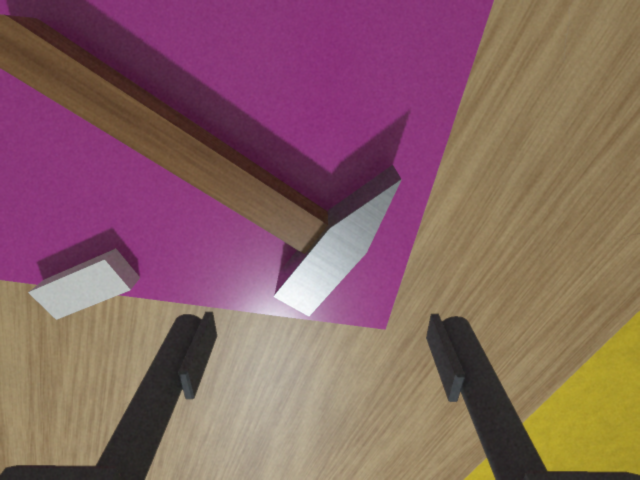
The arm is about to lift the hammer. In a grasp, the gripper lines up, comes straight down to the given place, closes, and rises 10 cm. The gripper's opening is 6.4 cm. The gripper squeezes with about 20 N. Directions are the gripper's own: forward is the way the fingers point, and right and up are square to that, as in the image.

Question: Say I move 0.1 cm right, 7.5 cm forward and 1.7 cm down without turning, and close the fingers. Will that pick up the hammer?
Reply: No

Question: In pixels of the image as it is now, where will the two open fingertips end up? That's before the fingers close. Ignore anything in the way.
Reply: (260, 248) and (385, 249)

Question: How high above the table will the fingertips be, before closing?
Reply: 2.8 cm

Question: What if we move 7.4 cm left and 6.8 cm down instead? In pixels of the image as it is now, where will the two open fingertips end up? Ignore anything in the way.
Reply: (52, 452) and (213, 454)

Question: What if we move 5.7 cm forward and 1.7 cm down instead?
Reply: (253, 268) and (390, 269)

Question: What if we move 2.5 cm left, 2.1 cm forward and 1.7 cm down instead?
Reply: (171, 319) and (340, 321)

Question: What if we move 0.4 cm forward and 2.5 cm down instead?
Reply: (229, 370) and (415, 372)
